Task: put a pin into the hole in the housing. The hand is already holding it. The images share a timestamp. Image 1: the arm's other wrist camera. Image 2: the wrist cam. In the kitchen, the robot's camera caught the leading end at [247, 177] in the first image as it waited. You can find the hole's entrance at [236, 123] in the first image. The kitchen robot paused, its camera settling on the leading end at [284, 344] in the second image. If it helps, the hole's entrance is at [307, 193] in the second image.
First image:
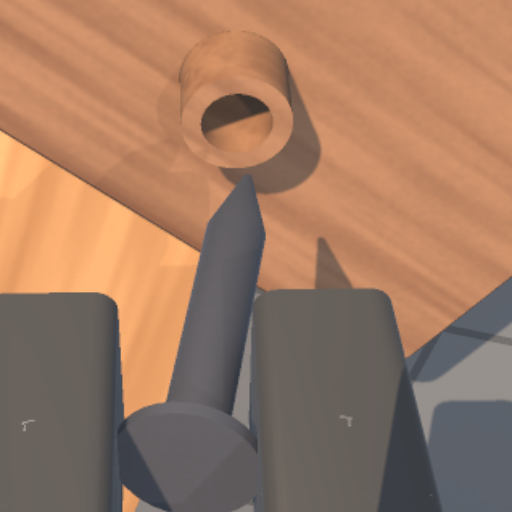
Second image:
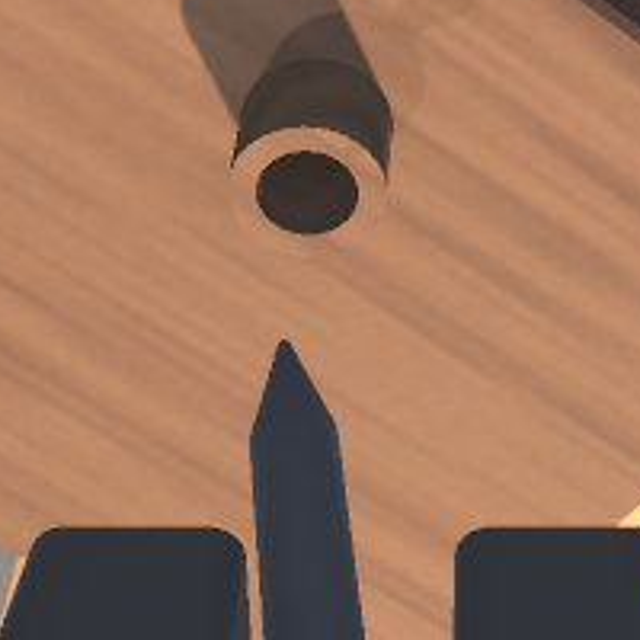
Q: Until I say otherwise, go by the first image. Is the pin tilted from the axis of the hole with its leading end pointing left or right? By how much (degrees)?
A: 10° right
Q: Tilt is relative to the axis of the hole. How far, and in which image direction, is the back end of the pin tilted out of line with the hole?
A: 10° to the left
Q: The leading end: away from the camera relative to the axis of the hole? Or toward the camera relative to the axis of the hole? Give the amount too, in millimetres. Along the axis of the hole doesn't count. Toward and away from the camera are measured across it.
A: 2.1 mm toward
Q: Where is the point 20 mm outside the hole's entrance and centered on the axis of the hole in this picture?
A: [246, 287]
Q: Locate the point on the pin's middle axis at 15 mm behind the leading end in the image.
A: [219, 309]
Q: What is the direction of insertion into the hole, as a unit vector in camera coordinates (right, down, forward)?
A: [0.00, -0.69, 0.73]
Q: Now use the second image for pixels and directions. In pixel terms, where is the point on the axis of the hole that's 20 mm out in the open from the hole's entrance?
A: [270, 462]
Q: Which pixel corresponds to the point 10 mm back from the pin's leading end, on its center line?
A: [299, 490]
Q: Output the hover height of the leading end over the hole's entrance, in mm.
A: 9.8
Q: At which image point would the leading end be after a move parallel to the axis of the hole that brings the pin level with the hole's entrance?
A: [301, 223]
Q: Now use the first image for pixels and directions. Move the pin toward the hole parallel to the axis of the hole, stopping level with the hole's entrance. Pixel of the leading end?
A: [242, 102]
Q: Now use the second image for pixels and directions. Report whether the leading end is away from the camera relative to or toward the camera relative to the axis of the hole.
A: away
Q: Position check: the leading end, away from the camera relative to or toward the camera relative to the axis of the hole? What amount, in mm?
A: 2.2 mm away
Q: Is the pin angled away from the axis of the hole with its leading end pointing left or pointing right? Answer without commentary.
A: left
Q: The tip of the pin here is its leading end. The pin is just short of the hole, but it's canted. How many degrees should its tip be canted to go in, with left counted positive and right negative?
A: -10°
